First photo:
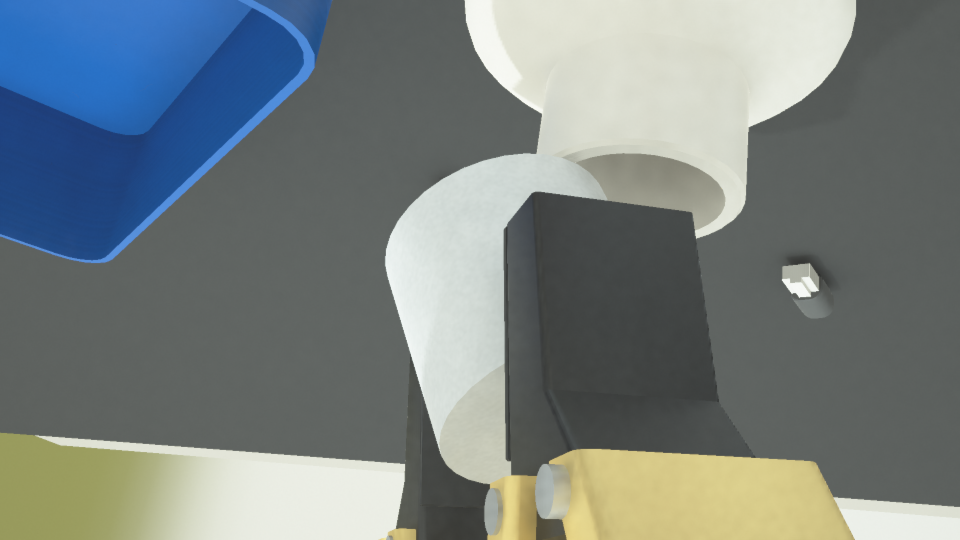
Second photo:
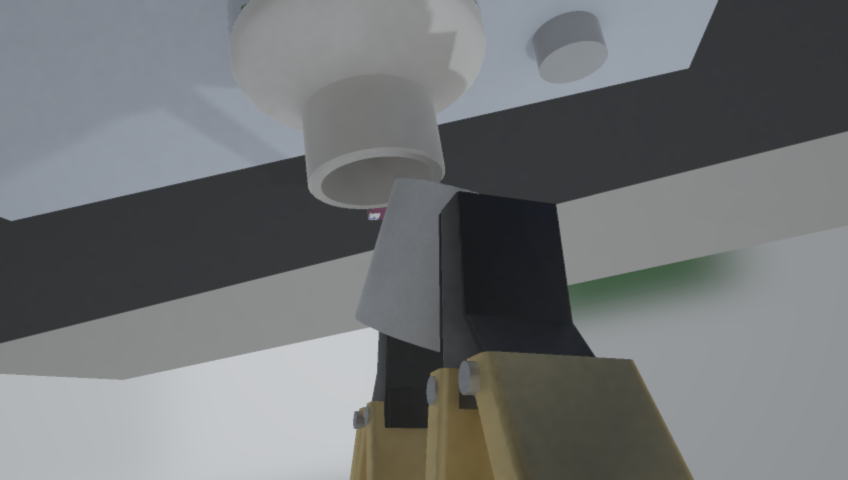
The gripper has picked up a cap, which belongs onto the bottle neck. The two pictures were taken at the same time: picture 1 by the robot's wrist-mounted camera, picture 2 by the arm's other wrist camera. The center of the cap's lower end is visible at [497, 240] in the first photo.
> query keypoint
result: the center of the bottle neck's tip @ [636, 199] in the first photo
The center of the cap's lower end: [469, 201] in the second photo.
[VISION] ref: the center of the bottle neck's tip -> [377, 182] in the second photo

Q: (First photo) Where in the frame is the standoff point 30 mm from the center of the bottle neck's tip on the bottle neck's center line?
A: [618, 392]
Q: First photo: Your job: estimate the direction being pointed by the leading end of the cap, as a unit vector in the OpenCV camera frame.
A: [-0.28, -0.73, 0.63]
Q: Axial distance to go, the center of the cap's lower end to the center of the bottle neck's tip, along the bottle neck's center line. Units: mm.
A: 9 mm
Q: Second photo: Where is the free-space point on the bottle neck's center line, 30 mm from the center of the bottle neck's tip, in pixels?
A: [394, 311]
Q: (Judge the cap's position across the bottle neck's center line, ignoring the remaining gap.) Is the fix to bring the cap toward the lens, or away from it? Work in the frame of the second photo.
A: Away from the lens, 2 mm.
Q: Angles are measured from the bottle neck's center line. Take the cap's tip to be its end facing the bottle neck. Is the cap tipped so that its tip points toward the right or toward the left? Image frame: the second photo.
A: Its tip points toward the right.
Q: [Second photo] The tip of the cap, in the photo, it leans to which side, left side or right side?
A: right
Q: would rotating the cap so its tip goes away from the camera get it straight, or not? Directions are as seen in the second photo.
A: yes
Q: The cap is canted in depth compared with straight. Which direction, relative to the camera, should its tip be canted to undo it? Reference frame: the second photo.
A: Away from the camera
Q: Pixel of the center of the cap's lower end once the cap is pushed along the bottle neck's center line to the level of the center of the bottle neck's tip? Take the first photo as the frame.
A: [505, 190]
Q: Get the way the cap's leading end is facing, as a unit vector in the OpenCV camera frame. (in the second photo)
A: [0.28, -0.96, 0.03]
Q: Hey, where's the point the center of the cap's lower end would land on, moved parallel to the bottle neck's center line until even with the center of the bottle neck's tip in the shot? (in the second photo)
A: [463, 166]
